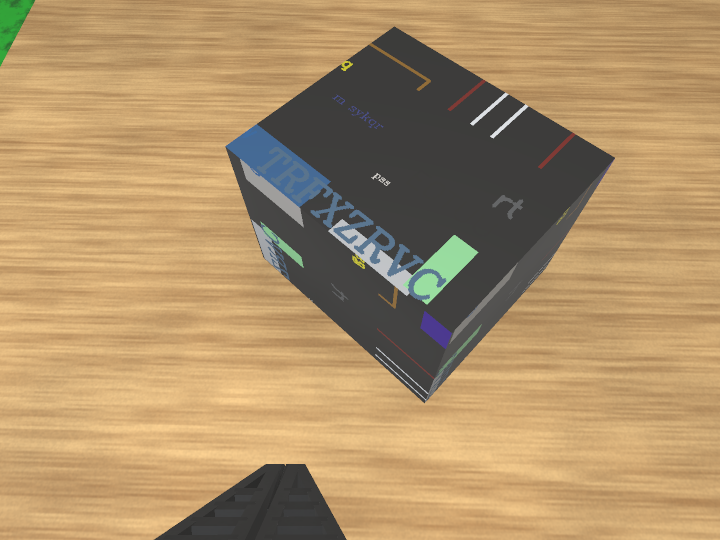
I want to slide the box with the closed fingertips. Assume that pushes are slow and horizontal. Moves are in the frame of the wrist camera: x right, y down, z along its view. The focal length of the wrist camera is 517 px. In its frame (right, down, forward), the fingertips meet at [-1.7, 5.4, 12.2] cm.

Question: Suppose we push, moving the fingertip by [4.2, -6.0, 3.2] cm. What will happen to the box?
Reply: It slides, and turns counterclockwise by about 30° (seen from above).

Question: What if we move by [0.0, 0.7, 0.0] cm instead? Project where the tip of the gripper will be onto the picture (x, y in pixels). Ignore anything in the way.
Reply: [286, 527]
